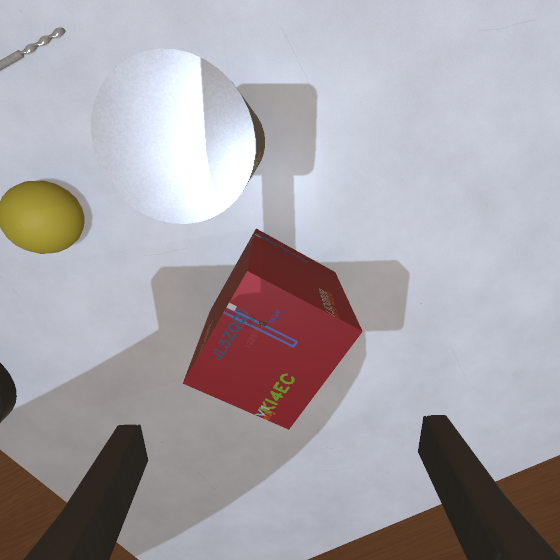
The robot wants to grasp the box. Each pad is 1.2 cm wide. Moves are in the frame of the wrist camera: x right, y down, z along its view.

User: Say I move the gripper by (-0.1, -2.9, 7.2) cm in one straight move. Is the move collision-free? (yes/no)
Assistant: yes

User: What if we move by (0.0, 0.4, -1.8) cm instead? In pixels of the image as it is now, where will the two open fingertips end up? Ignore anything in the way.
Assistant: (112, 497) and (453, 486)
